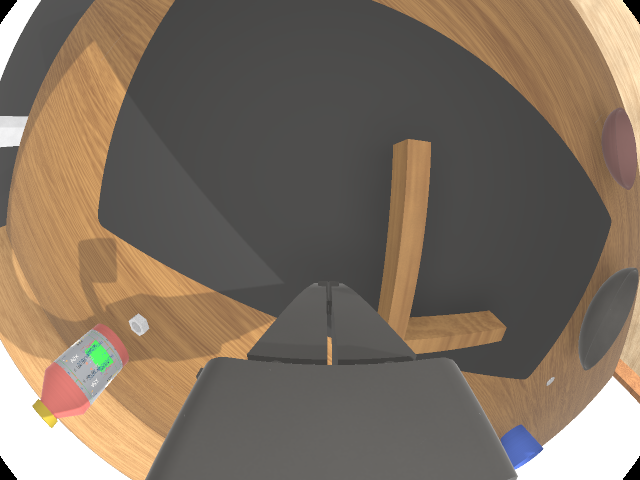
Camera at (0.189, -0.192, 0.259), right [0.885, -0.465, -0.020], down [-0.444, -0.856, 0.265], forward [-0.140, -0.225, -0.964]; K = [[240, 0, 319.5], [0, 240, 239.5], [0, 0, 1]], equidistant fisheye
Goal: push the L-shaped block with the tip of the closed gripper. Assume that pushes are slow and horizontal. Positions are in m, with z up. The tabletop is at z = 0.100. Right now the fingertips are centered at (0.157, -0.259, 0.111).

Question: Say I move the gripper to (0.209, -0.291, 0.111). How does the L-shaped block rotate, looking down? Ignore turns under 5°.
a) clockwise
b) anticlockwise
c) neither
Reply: c
